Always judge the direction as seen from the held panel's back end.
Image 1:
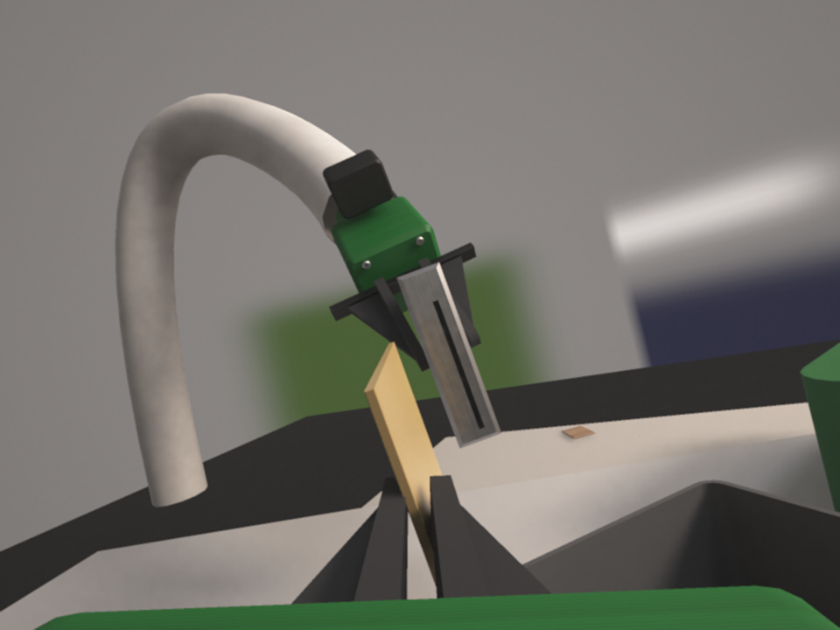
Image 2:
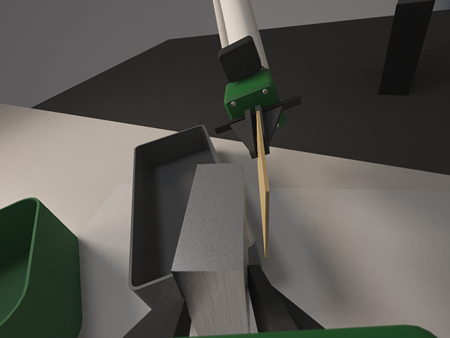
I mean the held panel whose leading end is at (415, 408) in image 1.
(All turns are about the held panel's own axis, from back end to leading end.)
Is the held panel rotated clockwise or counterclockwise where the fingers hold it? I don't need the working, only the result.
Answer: Counterclockwise
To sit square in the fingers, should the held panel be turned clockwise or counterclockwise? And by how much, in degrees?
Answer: 18 degrees clockwise
